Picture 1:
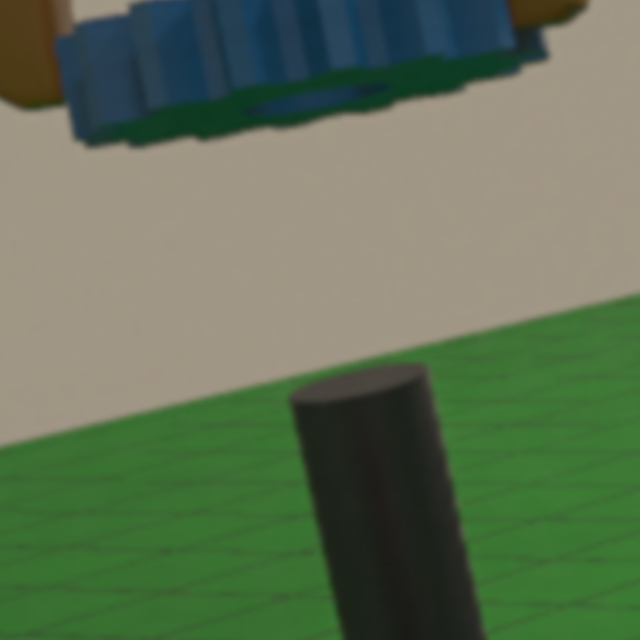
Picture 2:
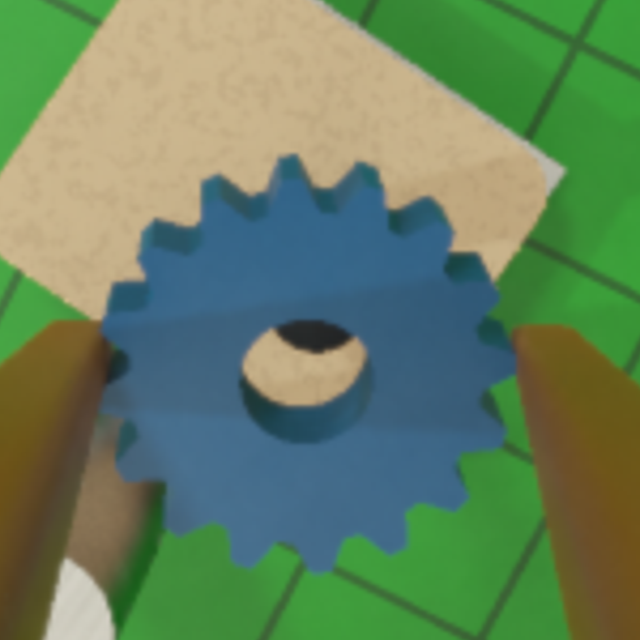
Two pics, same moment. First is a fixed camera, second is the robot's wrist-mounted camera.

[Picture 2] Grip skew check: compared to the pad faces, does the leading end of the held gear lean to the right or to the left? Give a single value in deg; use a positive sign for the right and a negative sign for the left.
-3
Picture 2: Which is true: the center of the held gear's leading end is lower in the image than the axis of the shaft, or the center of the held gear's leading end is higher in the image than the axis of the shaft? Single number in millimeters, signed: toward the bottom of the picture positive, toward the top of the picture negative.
0.9
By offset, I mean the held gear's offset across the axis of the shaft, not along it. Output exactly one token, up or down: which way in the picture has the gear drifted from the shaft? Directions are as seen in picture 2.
down
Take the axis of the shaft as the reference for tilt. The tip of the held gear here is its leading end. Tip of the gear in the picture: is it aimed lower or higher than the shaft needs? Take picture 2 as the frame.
higher
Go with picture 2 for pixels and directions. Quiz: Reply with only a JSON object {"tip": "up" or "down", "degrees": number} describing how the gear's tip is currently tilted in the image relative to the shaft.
{"tip": "up", "degrees": 12}
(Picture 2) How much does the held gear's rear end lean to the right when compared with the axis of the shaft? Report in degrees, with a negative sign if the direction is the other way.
3
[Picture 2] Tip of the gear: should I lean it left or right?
Right.
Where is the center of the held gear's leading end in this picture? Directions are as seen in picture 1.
[316, 99]
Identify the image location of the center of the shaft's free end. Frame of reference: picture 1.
[358, 381]
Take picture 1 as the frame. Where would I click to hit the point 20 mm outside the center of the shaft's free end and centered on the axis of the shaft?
[313, 175]
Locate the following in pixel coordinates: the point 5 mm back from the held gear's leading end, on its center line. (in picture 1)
[306, 47]
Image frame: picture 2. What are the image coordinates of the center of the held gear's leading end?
[302, 347]
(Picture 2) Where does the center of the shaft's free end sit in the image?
[316, 301]
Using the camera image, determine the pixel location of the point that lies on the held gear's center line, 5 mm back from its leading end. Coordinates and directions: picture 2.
[304, 365]
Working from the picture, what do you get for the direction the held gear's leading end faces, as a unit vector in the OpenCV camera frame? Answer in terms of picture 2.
[-0.06, -0.22, 0.97]
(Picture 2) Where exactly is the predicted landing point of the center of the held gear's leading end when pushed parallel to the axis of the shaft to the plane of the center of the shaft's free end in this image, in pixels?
[304, 308]
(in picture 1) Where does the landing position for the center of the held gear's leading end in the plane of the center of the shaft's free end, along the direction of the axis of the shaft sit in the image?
[377, 377]
